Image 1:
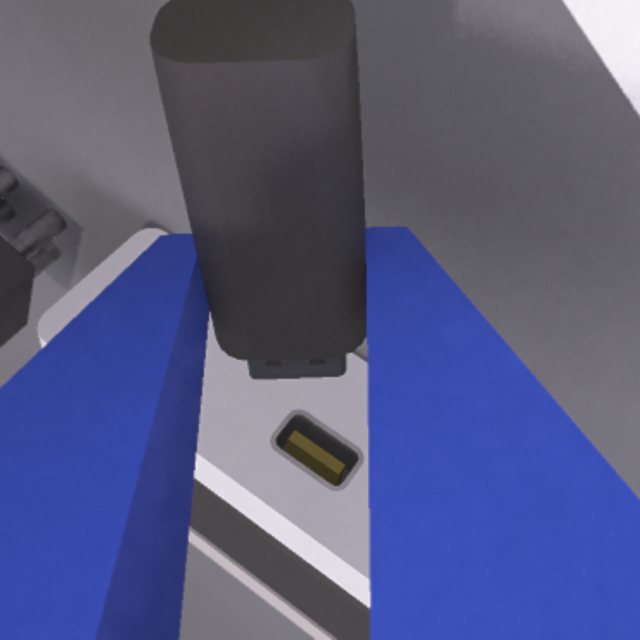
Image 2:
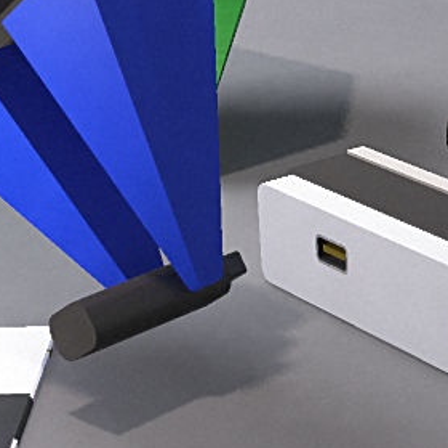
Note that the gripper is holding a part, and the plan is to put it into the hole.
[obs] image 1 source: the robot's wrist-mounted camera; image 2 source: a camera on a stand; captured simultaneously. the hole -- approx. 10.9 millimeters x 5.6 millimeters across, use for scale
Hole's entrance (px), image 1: [317, 449]
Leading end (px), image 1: [298, 359]
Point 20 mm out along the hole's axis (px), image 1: [329, 374]
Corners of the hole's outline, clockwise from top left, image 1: [296, 411], [362, 455], [338, 489], [271, 442]
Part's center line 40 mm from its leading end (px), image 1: [260, 66]
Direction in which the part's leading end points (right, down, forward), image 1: [0.01, 0.76, 0.65]
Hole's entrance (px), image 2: [331, 253]
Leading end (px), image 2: [230, 268]
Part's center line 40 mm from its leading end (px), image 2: [88, 325]
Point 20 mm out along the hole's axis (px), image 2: [259, 276]
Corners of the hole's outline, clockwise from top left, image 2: [317, 235], [345, 248], [346, 272], [317, 258]
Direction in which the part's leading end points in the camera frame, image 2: [0.70, -0.40, 0.60]
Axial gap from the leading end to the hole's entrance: 28 mm
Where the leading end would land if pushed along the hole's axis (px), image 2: [335, 235]
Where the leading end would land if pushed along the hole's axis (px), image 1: [286, 470]

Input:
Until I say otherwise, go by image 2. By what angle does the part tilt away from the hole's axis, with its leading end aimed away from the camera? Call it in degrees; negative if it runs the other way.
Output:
+9

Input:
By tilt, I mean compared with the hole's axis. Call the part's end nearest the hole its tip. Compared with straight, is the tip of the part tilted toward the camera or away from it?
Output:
The tip is tilted 9° away from the camera.

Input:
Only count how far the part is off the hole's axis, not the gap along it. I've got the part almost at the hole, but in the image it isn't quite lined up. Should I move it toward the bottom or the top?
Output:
bottom

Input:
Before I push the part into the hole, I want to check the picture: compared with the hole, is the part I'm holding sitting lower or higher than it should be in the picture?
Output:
higher

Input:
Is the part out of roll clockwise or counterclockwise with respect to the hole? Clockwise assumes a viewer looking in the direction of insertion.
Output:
Counterclockwise

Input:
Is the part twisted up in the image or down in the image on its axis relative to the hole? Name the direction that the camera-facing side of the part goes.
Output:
Up

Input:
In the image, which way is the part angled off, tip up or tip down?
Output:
Tip up

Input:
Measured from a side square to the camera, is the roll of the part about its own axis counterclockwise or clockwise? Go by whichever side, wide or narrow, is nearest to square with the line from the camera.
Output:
Counterclockwise

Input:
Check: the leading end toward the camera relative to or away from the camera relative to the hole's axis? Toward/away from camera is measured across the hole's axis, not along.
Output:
Toward

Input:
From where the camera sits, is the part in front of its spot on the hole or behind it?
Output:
in front

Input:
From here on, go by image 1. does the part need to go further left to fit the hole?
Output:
no

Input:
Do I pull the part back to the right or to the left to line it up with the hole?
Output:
right
